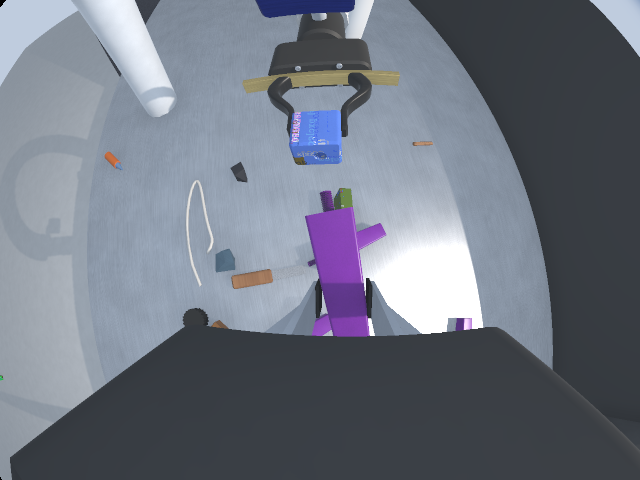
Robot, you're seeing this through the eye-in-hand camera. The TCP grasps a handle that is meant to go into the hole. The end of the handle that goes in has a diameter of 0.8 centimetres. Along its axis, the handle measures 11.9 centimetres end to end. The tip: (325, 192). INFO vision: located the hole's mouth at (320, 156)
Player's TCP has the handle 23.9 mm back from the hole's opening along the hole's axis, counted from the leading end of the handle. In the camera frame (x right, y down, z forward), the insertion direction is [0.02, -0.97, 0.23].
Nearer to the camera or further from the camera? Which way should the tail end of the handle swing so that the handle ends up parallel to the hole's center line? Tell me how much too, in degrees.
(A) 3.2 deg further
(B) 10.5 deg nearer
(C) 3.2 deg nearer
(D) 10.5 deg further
B
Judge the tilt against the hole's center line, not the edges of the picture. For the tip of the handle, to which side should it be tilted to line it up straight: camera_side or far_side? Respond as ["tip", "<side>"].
["tip", "far_side"]
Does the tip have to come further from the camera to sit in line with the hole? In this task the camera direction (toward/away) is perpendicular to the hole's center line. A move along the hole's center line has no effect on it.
no
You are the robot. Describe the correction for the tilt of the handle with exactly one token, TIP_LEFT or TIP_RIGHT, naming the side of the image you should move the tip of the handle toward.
TIP_RIGHT
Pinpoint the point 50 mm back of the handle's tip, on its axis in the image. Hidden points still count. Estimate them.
(339, 267)
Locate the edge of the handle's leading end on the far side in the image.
(325, 193)
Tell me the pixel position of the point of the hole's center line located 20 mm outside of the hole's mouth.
(319, 182)
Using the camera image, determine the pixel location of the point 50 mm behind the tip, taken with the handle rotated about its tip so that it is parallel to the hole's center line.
(324, 268)
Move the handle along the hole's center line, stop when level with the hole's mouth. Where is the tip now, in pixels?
(325, 161)
